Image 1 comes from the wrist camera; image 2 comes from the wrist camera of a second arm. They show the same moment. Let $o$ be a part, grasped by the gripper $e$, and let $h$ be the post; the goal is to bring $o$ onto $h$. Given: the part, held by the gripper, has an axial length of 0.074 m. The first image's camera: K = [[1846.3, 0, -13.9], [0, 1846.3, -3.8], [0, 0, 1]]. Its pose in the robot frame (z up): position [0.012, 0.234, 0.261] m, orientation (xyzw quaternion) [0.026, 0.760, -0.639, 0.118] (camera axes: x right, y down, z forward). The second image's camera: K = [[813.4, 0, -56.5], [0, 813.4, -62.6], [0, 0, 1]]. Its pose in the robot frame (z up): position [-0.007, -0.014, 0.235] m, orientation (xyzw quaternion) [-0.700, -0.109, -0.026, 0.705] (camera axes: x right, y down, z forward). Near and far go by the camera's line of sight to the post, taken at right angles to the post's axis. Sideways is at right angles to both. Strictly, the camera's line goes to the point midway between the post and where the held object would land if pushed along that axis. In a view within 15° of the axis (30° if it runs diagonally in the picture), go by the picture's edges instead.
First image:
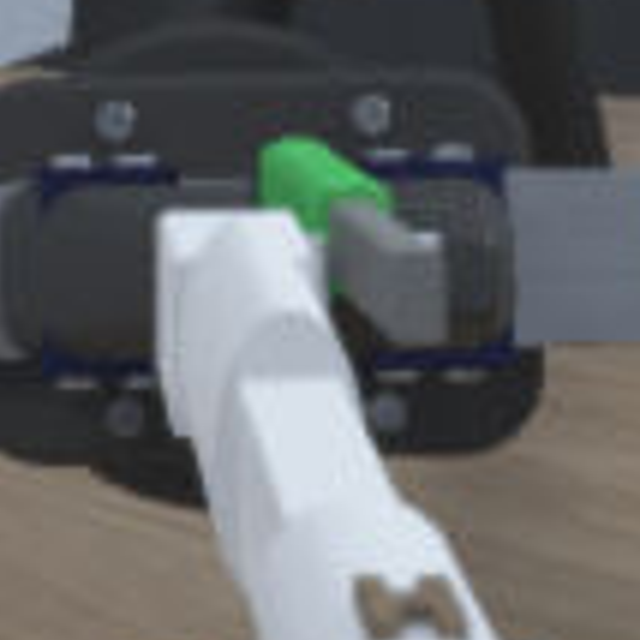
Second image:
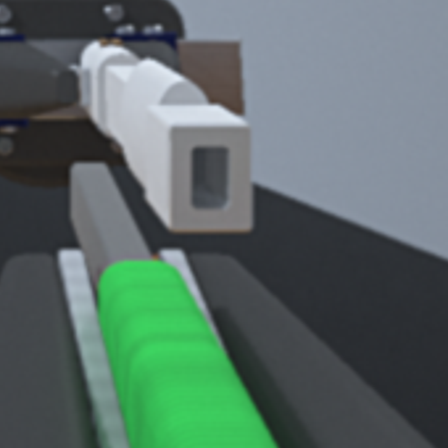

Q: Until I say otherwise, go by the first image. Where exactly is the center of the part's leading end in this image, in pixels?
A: (225, 294)

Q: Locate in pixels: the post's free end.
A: (418, 298)

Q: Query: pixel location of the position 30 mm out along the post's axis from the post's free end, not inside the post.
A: (528, 396)

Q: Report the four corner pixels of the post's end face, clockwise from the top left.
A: (389, 252), (445, 251), (446, 344), (391, 345)

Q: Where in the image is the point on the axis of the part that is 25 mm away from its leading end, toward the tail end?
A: (270, 418)

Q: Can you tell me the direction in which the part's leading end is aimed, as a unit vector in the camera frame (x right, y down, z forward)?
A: [0.01, -0.17, 0.99]

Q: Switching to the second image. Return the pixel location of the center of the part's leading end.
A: (210, 177)

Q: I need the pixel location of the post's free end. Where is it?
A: (88, 192)

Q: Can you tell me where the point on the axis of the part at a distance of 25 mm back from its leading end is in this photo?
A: (160, 132)

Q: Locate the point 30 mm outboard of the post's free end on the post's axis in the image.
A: (55, 112)

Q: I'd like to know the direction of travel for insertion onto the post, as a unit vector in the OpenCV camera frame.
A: [0.00, 0.12, -0.99]

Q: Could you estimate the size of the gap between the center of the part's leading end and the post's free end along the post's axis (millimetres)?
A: 2

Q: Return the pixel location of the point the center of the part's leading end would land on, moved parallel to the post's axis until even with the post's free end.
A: (215, 183)

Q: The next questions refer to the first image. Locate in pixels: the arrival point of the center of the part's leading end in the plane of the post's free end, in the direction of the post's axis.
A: (222, 289)

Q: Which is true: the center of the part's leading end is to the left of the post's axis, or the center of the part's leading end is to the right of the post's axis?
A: left

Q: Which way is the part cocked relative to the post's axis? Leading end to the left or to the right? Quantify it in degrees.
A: 0.7° right

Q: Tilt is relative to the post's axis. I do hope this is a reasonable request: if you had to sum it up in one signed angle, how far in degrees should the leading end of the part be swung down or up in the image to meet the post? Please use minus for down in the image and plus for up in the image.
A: -7.1°
